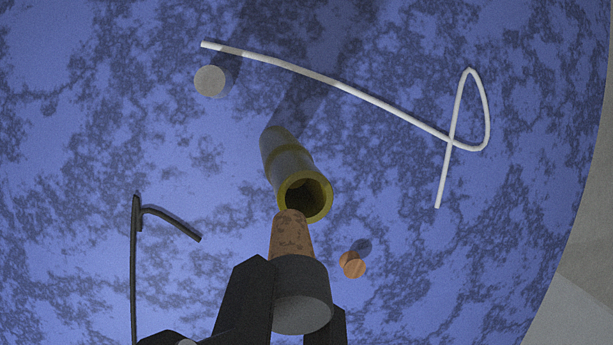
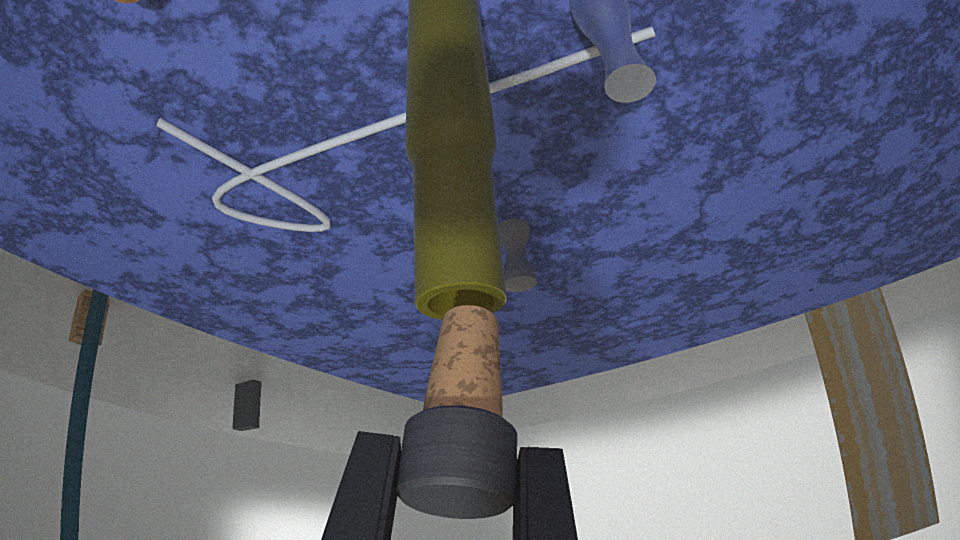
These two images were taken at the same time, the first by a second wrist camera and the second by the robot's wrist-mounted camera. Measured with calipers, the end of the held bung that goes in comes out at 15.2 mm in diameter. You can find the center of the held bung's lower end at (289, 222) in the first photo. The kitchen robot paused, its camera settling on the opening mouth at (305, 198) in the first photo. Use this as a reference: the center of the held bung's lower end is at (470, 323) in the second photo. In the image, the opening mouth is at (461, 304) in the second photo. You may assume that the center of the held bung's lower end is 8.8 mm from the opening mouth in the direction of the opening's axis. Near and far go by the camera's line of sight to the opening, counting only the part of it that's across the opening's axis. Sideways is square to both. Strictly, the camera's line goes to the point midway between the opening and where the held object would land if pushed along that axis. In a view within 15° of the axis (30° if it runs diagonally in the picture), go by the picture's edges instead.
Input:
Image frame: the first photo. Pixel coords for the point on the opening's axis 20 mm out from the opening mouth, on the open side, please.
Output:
(316, 218)
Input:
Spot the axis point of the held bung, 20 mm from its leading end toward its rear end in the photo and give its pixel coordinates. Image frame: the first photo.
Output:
(291, 263)
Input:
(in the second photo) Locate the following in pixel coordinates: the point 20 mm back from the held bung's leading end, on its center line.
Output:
(463, 403)
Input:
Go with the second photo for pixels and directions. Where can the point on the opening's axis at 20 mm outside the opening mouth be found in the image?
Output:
(466, 384)
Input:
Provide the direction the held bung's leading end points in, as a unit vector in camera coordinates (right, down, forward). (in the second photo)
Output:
[0.06, -0.72, 0.69]
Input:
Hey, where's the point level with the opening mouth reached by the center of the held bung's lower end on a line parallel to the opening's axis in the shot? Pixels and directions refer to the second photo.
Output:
(467, 286)
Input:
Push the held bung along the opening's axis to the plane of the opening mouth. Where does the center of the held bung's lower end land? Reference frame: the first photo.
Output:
(286, 213)
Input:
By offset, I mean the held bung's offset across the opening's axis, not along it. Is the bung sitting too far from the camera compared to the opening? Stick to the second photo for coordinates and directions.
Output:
No
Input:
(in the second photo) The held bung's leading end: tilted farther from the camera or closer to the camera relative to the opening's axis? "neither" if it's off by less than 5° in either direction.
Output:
Farther
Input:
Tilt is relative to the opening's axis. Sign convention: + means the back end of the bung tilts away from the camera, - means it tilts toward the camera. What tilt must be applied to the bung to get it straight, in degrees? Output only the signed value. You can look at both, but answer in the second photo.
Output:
+16
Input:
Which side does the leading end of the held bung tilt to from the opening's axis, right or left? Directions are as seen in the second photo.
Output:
Right
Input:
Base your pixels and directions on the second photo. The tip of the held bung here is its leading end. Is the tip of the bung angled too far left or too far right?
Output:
Too far right
